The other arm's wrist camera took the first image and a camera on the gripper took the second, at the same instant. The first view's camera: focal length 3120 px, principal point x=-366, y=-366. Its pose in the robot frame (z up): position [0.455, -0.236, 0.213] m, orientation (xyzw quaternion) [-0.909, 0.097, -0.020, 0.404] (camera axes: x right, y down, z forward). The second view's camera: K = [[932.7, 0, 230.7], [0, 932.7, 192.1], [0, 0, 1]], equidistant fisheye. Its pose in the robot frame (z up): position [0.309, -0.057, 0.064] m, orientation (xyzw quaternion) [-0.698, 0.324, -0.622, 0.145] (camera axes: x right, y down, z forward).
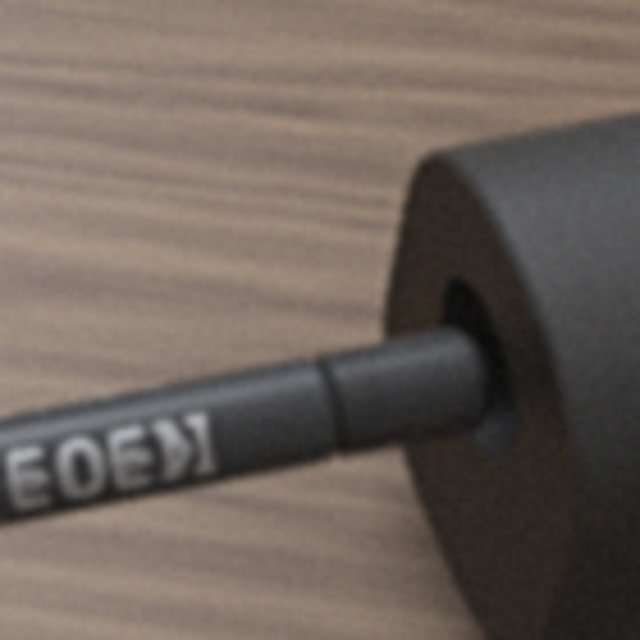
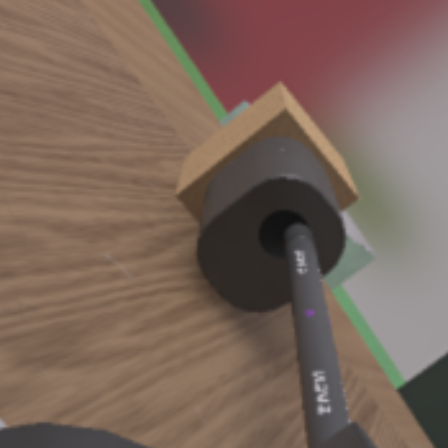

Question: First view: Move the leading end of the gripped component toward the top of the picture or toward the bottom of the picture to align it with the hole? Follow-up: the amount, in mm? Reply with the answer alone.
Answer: 1 mm up
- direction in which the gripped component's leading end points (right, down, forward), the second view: [0.02, -0.27, 0.96]
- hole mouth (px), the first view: x=477, y=368
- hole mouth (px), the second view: x=284, y=234
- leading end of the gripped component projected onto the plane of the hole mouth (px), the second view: x=297, y=235
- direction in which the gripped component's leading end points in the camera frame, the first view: [0.98, -0.16, 0.12]
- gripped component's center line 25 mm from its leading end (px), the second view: x=303, y=272
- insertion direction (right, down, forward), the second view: [0.02, -0.27, 0.96]
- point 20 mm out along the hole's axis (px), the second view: x=287, y=261
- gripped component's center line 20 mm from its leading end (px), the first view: x=200, y=432
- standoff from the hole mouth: 1 mm
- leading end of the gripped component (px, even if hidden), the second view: x=297, y=236

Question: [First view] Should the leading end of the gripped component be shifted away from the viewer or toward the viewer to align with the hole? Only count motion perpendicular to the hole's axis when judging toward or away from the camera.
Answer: away

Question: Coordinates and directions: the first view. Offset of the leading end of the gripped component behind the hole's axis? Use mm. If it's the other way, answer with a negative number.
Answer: -3
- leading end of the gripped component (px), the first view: x=476, y=377
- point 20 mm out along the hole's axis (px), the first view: x=205, y=422
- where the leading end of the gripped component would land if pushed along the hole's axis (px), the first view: x=495, y=373

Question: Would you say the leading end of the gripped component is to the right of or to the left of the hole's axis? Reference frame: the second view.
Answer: right

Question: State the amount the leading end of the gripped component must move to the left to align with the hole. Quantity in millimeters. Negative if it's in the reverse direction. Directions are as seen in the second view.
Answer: +3
